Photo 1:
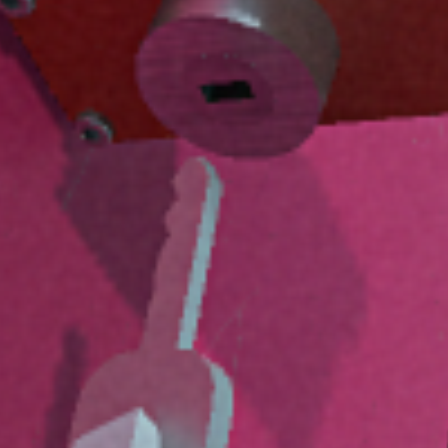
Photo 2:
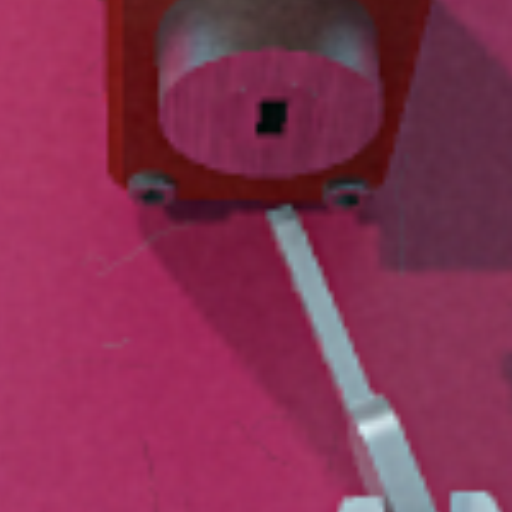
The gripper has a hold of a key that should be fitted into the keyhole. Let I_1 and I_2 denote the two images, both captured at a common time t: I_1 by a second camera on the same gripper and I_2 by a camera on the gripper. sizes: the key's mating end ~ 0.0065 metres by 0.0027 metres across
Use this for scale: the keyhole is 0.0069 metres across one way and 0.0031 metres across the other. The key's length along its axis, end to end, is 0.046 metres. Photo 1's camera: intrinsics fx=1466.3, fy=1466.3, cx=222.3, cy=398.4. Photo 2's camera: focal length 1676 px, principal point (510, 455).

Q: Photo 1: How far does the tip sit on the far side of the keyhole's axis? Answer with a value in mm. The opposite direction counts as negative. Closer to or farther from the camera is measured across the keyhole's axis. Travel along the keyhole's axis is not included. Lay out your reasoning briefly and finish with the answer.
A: Photo 1: tip at (199, 161), keyhole at (226, 91)
Photo 2: tip at (278, 212), keyhole at (272, 117)
Let g be the gap along the axis, d the offset away from photo 1's camera, and s the offset to the right in photo 1
s ≈ 0.1 mm
In photo 1 it looks 9.1 mm out along the axis: 0.74 g + 0.67 d = 9.1
In photo 2 it looks 0.1 mm across the axis (right is positive): 0.71 d + 0.7 s = 0.1
Solving: g = 12.3 mm, d = 0.0 mm
=> 0.0

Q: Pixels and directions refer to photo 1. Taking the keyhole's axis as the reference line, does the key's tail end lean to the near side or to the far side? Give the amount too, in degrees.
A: 14° to the far side

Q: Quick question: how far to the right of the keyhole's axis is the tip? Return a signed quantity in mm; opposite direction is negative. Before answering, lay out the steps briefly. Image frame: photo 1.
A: Tip at (199, 161), keyhole at (226, 91)
Gap along the axis ≈ 12.2 mm
Pushed straight in, it lands at (227, 91)
Its miss has a component of 0.9 px right
Scale that way ≈ 7.91 px/mm
Offset = 0.9 / 7.91 = 0.1 mm
=> 0.1

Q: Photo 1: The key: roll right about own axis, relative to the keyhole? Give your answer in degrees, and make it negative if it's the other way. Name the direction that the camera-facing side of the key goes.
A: -10

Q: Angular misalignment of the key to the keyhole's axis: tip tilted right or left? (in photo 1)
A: Left

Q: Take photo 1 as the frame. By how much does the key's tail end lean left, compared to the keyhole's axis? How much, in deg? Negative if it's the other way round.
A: -10
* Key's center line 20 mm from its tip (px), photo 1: (170, 313)
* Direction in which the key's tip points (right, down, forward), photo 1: [0.17, -0.95, 0.28]
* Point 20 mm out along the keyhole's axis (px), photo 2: (282, 276)
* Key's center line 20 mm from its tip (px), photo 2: (345, 373)
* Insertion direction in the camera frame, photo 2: [-0.11, -0.92, 0.38]
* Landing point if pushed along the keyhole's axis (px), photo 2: (272, 116)
